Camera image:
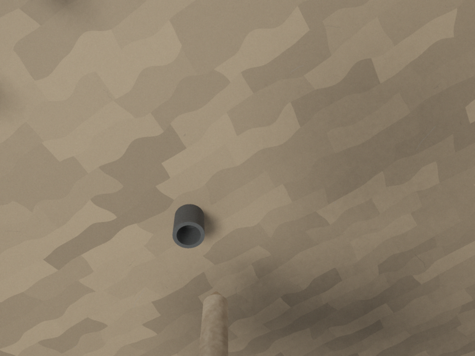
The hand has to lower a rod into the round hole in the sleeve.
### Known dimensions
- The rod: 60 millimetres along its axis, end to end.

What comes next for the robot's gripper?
Swing the rod's tail end 4.4° right and 3.0° farther from the camera, pivoting on its tip. Shift the rod 13.5 mm left and 13.8 mm closer to the camera. Then push it straight in.
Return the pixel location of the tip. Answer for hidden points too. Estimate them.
[216, 293]
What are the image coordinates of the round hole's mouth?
[188, 235]
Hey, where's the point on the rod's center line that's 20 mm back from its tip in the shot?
[214, 326]
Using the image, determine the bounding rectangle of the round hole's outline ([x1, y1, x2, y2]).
[176, 225, 200, 245]
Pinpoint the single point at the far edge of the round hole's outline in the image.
[189, 245]
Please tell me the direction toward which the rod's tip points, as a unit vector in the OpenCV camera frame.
[-0.03, -0.39, 0.92]
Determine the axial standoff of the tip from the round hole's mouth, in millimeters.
29.3
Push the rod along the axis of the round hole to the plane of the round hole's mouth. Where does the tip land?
[213, 254]
